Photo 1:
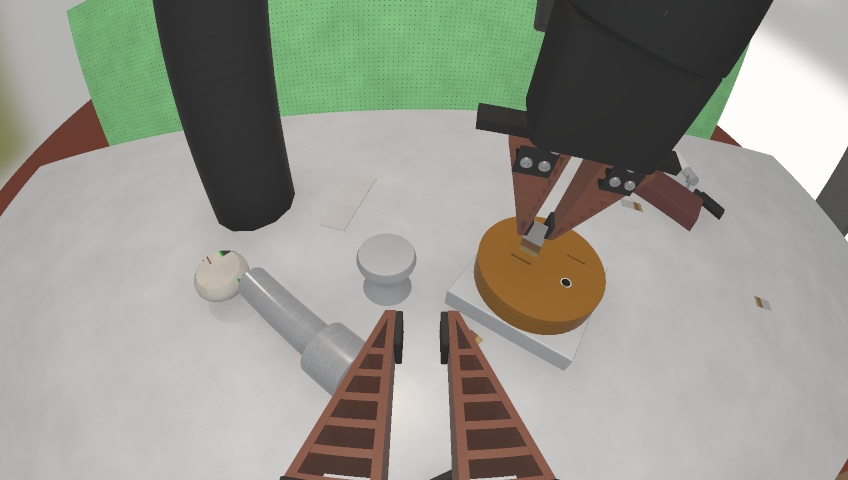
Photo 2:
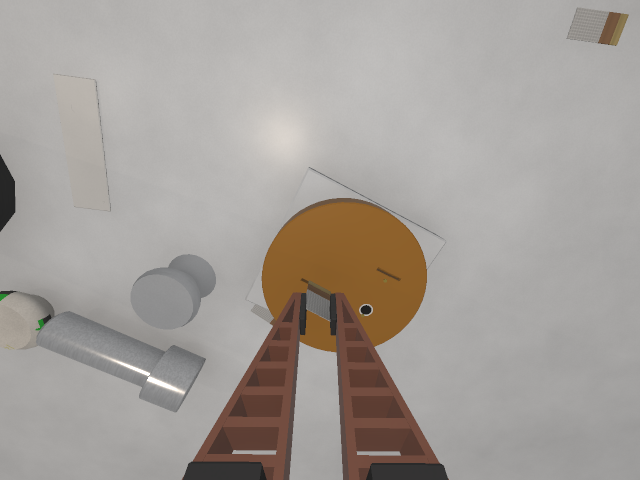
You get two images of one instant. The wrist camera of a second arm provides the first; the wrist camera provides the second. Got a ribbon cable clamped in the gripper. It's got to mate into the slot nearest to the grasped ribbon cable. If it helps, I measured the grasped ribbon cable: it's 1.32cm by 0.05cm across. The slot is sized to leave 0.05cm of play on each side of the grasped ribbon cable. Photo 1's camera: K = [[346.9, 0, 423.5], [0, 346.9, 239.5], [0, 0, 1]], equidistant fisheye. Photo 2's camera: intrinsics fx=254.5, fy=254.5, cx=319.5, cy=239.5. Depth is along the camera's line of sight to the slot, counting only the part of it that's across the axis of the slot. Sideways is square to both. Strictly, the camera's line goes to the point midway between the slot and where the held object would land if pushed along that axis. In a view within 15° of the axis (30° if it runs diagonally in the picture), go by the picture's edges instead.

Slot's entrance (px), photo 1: (520, 258)
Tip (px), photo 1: (528, 253)
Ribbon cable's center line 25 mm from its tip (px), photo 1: (538, 224)
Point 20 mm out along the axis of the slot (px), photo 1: (529, 236)
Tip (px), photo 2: (319, 286)
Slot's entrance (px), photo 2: (313, 285)
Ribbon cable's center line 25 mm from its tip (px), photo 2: (317, 312)
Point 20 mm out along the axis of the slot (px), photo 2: (311, 304)
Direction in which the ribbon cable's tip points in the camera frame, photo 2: [0.04, -0.28, 0.96]
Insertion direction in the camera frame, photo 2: [0.01, -0.29, 0.96]
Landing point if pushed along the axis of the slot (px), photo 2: (320, 282)
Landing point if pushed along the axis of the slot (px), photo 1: (526, 257)
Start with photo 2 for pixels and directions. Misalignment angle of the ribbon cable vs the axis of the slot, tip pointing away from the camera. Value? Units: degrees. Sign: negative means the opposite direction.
1
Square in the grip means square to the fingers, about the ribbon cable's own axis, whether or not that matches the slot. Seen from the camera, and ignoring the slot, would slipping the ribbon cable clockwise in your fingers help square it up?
No
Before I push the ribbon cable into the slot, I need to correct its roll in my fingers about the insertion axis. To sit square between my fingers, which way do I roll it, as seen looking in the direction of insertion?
Counterclockwise
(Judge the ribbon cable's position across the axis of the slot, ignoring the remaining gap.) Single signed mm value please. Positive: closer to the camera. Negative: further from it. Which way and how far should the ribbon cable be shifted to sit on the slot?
-1.8
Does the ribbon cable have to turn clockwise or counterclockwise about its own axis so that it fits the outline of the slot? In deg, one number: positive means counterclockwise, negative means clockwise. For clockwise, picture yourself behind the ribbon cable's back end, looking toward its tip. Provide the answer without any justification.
2
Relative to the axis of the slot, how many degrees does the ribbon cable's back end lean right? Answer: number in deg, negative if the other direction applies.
-1
